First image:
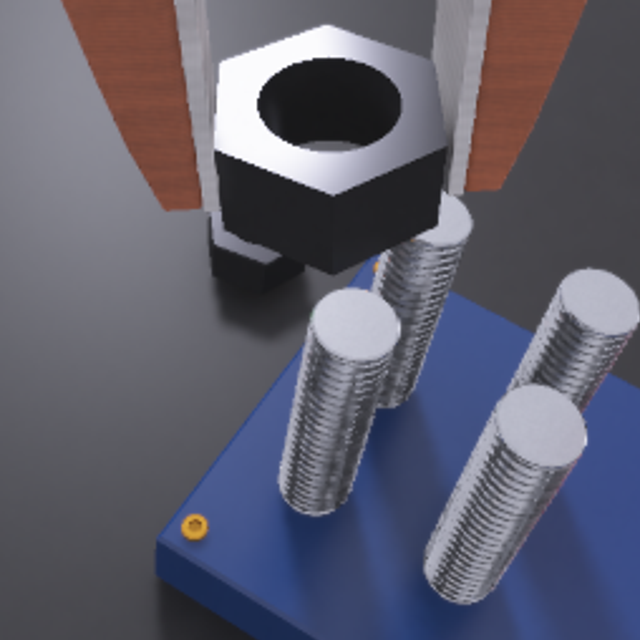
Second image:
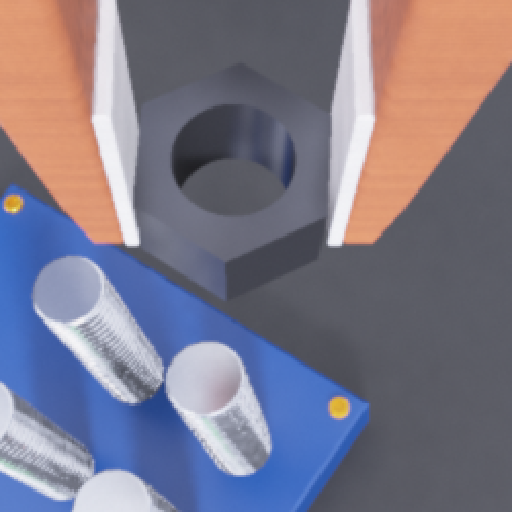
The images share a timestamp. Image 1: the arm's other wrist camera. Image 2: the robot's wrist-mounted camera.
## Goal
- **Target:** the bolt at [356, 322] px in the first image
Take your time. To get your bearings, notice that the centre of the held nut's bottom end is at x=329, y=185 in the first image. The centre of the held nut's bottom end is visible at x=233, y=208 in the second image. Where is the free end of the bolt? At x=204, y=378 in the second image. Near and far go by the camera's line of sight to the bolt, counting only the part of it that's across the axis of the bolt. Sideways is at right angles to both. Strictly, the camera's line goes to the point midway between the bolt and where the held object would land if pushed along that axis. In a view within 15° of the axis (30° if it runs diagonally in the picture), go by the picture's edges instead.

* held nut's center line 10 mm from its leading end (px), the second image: x=233, y=173

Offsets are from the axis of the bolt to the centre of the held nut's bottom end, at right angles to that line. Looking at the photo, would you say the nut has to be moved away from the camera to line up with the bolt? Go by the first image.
Yes
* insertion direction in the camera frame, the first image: [-0.17, 0.66, 0.73]

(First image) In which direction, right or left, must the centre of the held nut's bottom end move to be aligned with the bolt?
right

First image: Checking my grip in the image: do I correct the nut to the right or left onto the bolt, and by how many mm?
Right, 8.1 mm
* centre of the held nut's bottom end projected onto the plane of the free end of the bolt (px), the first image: x=292, y=381
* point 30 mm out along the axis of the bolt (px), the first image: x=387, y=200
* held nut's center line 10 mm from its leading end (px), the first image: x=329, y=126

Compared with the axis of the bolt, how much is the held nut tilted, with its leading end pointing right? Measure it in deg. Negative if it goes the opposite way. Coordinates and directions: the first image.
7.5
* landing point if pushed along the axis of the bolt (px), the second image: x=263, y=319

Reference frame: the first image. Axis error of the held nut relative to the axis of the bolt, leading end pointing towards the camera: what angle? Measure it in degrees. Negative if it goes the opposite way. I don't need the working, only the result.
-1.6

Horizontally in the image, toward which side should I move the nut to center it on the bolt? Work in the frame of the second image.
The left.

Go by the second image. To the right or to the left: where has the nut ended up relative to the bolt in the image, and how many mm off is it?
To the right, 14.9 mm
